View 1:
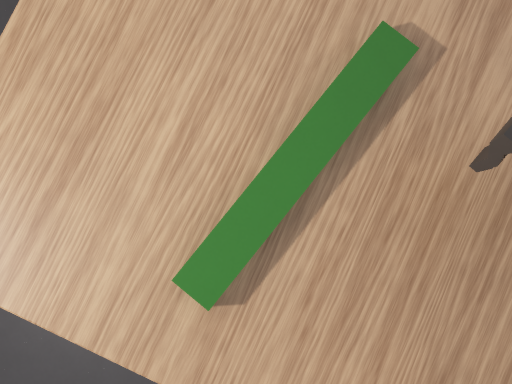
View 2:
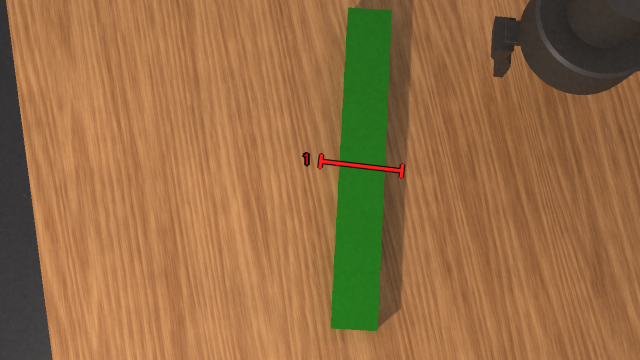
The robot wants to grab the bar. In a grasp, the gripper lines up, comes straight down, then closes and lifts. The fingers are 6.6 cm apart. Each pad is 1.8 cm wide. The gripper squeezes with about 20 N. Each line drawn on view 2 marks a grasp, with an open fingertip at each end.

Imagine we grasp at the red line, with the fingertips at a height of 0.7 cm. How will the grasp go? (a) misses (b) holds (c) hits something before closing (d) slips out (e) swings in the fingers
b
